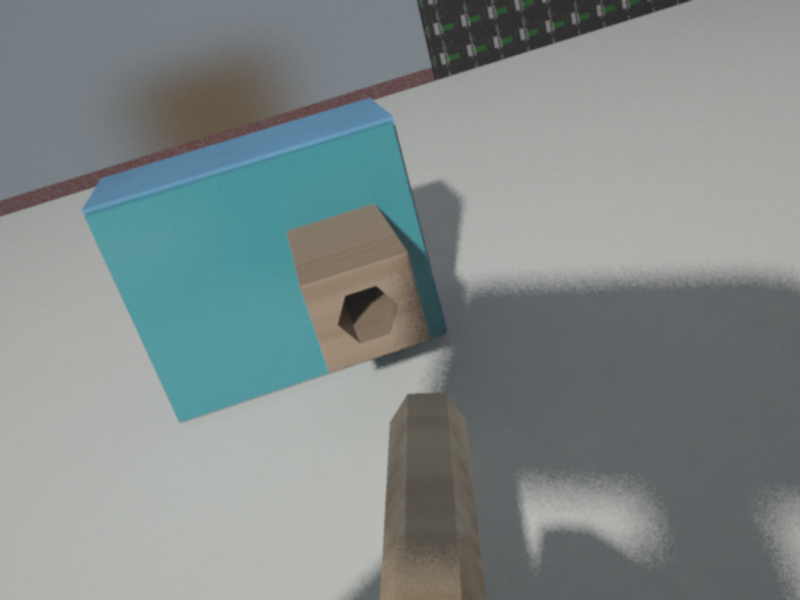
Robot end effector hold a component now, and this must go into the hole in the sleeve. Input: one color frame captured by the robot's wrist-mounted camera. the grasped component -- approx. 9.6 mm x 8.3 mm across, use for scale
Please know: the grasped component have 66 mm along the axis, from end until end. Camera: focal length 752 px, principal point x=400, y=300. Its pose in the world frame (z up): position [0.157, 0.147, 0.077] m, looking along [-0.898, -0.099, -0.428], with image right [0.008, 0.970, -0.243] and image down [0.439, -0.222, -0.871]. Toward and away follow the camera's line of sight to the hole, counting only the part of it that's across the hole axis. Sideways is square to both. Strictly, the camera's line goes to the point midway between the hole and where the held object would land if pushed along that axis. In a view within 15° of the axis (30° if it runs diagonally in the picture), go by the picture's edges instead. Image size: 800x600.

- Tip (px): x=428, y=421
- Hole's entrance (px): x=368, y=314
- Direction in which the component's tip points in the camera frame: [0.02, -0.42, 0.91]
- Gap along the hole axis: 2.98 cm
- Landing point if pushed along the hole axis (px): x=382, y=323
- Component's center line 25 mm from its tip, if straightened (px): x=491, y=560
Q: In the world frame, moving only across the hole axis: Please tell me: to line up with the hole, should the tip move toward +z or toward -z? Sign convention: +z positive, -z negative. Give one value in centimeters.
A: +0.23
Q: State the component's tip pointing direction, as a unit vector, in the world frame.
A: [-1.00, 0.02, -0.03]
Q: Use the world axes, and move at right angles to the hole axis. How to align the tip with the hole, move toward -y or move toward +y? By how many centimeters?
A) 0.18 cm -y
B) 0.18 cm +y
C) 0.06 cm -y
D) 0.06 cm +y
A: A
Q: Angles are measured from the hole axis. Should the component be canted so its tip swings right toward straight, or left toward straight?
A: Left
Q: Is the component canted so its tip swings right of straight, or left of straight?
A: Right
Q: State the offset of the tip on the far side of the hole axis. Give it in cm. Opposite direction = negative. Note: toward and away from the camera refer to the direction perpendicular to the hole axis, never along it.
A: +0.25
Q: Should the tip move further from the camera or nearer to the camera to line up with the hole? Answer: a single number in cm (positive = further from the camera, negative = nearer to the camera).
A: -0.25
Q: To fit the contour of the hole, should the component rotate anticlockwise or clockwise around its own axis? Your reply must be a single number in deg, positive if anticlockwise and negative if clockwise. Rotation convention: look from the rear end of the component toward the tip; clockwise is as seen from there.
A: +12
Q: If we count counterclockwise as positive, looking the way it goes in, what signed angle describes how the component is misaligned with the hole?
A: -12°
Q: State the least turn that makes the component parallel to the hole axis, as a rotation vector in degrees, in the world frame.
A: [0, 2, 13]
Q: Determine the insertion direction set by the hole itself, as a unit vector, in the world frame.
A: [-0.98, -0.21, 0.00]
